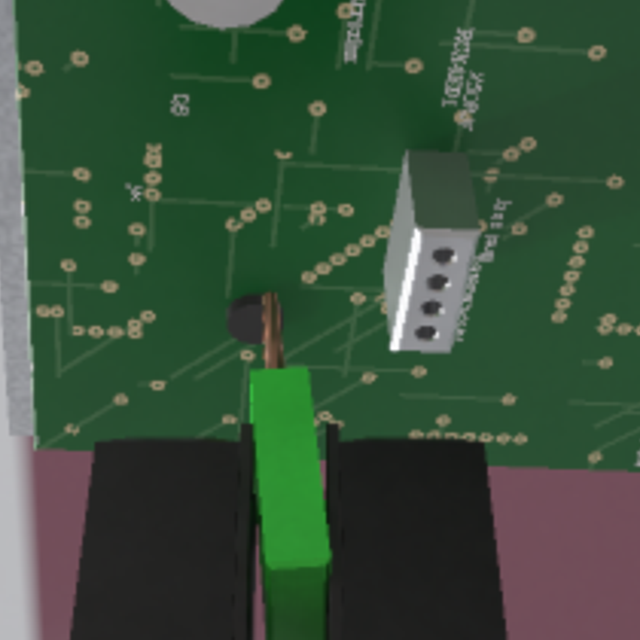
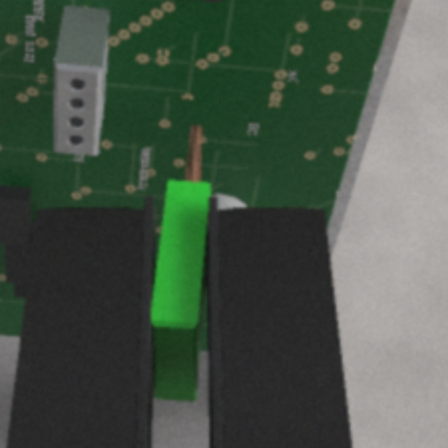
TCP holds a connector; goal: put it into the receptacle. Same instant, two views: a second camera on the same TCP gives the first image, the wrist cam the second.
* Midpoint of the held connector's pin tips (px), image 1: [270, 337]
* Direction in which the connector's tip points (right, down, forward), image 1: [-0.08, -0.70, 0.71]
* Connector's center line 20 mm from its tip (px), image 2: [176, 343]
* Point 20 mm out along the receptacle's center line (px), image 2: [51, 288]
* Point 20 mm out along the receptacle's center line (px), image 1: [466, 532]
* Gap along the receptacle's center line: 4.4 mm
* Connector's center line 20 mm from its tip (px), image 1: [295, 590]
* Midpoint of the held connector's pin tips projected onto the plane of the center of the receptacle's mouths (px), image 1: [269, 290]
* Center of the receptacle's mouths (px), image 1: [434, 296]
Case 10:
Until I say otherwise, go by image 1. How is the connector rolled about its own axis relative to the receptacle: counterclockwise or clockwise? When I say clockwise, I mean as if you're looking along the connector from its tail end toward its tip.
Counterclockwise
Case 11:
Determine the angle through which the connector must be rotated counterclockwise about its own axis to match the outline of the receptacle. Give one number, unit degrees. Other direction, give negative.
-5
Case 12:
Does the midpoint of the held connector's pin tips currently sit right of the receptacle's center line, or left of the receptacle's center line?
Left
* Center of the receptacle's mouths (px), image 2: [76, 114]
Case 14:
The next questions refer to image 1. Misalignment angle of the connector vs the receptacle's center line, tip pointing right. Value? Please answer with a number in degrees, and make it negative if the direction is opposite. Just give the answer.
-3
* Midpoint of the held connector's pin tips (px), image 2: [196, 157]
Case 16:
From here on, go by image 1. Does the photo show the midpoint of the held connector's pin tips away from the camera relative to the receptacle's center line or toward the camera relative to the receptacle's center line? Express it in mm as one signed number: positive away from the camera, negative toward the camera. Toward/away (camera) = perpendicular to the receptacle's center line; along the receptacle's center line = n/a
-1.8
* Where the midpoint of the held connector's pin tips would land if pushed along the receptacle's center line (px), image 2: [197, 123]
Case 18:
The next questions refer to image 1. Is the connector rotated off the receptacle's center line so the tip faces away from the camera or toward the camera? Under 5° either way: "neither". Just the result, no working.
neither
